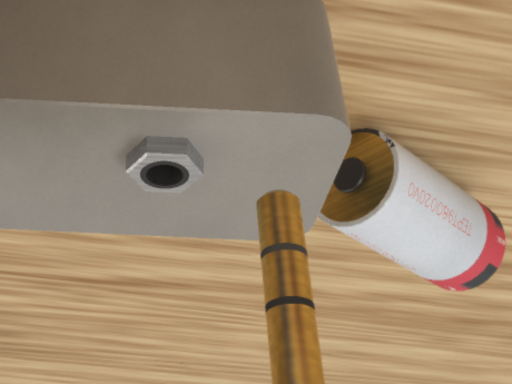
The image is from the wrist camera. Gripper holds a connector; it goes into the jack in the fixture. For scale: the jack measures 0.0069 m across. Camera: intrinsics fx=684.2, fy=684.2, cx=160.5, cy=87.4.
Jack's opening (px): (164, 175)
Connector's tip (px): (277, 197)
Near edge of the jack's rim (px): (163, 164)
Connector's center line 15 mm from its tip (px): (288, 295)
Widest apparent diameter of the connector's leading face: 30 px
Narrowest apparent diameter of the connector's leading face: 16 px
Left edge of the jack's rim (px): (145, 175)
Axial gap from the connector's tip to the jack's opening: 15.7 mm
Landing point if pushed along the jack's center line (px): (268, 114)
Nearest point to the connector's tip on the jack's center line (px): (162, 253)

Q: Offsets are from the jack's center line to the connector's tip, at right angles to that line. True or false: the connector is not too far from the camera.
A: True

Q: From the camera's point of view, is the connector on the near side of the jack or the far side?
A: The near side.
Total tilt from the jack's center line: 0 degrees
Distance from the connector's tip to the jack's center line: 24.7 mm
